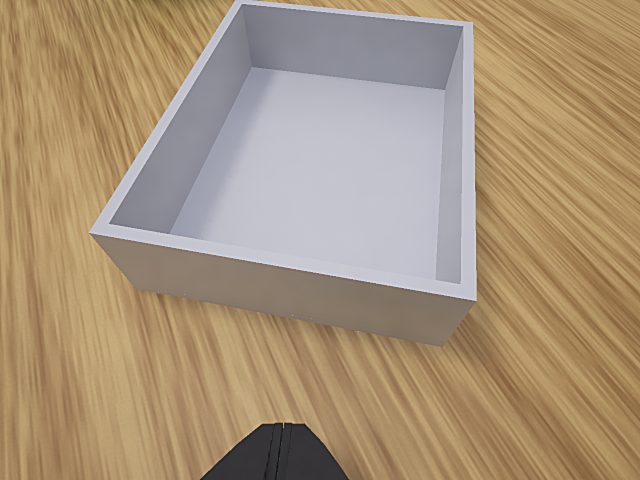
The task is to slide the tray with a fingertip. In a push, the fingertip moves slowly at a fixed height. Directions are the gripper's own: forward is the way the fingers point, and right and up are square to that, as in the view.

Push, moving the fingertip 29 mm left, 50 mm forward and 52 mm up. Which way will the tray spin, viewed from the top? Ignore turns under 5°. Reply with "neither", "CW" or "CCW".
CW
